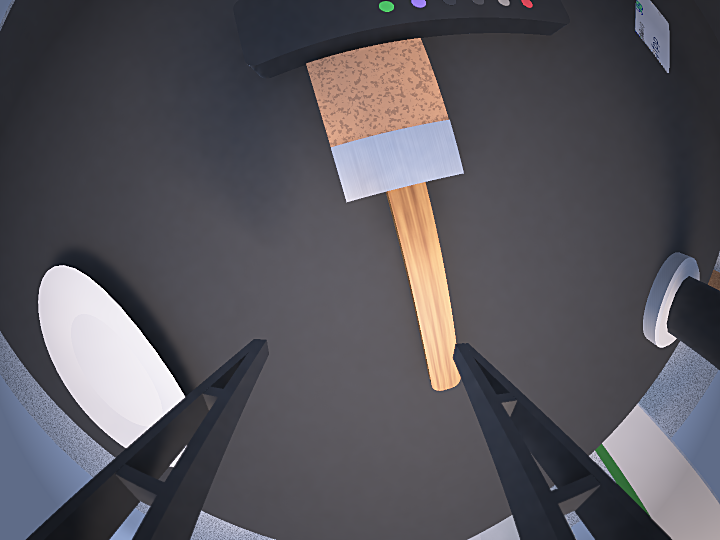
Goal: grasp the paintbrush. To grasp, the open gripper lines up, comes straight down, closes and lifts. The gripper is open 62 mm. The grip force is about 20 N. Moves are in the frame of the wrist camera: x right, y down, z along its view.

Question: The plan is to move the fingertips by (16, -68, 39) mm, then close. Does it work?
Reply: Yes.

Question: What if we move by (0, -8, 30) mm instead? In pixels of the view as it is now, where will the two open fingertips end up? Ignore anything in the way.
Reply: (288, 311) and (432, 314)

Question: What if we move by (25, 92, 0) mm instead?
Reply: (347, 531) and (478, 520)

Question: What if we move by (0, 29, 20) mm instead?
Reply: (287, 398) and (433, 401)
